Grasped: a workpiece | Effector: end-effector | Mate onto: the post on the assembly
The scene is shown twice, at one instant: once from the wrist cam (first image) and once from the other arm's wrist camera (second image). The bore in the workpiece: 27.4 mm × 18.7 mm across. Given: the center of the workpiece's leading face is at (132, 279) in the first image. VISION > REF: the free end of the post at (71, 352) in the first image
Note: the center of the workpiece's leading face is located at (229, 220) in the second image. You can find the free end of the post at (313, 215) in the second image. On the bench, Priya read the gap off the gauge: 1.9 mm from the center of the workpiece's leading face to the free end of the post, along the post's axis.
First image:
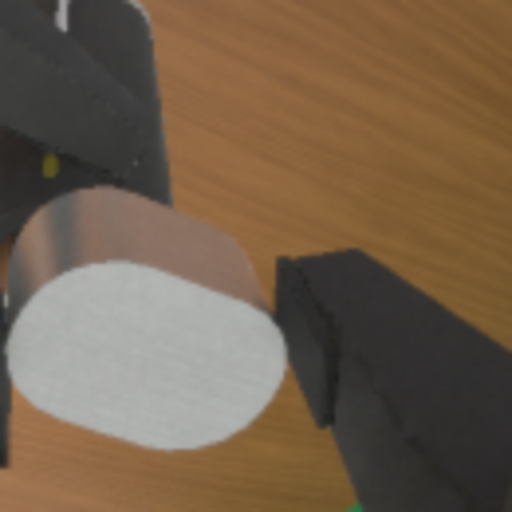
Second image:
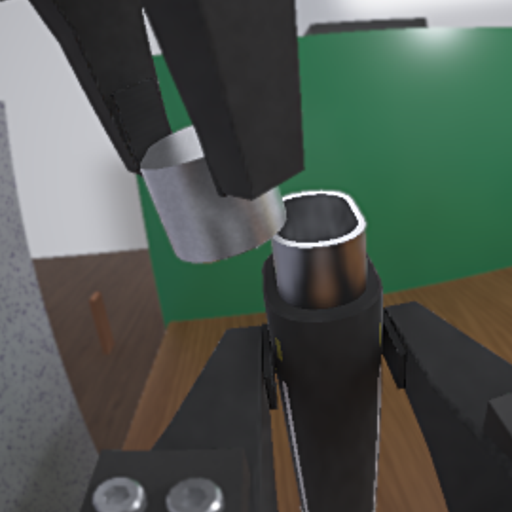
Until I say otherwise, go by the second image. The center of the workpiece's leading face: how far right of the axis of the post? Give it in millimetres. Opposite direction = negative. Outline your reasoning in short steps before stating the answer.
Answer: Leading end at (229, 220), post at (313, 215)
Gap along the axis ≈ 1.9 mm
Pushed straight on, it lands at (230, 229)
Its miss has a component of 84.4 px left
Scale that way ≈ 5.26 px/mm
Offset = 84.4 / 5.26 = 16.0 mm
Final answer: -16.0
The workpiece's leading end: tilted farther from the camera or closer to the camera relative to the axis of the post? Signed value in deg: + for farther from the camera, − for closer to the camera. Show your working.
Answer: Leading end at (229, 220)
10 mm back along its center line: (211, 172)
If it were straight, that would be at (220, 170)
The difference has a component of 0.3 px closer to the camera
At about 1.67 px/mm, that's 0.3 / 1.67 = 0.2 mm
Its back end leans asin(0.2 / 10) = 1° that way, so its leading end points farther from the camera
Final answer: +1
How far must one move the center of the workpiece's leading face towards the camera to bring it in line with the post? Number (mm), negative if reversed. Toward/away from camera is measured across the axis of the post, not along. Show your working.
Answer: The second image: leading end at (229, 220), post at (313, 215)
The first image: leading end at (132, 279), post at (71, 352)
Let g be the gap along the axis, d the offset away from the second image's camera, and s the offset to the right in the second image
s ≈ -16.0 mm
In the second image it looks 0.4 mm out along the axis: 0.92 g + 0.4 d + 0.04 s = 0.4
In the first image it looks 6.9 mm across the axis (right is positive): 0.86 d - 0.52 s = 6.9
Solving: g = 1.8 mm, d = -1.7 mm
Final answer: -1.7
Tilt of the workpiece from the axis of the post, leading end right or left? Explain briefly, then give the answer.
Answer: Leading end at (229, 220)
10 mm back along its center line: (211, 172)
If it were straight, that would be at (220, 170)
The difference has a component of 9.3 px left
At about 5.51 px/mm, that's 9.3 / 5.51 = 1.7 mm
Its back end leans asin(1.7 / 10) = 10° that way, so its leading end points right
Final answer: right
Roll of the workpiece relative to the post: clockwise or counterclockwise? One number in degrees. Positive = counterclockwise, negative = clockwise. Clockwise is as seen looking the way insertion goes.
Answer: +6
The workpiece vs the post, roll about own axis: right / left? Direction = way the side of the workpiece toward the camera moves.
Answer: right
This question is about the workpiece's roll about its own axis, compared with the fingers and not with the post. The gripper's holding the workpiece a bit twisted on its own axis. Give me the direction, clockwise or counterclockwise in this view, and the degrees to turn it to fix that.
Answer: Counterclockwise, 32°
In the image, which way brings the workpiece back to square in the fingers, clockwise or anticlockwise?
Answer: anticlockwise
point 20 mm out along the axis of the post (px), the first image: (66, 473)
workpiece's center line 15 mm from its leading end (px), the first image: (147, 354)
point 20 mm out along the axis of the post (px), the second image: (303, 112)
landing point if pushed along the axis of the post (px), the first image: (131, 269)
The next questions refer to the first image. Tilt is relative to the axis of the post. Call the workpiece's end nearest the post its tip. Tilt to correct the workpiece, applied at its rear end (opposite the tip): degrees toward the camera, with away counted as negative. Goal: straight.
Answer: -9°
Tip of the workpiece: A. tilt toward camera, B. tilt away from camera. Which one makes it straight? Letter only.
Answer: A
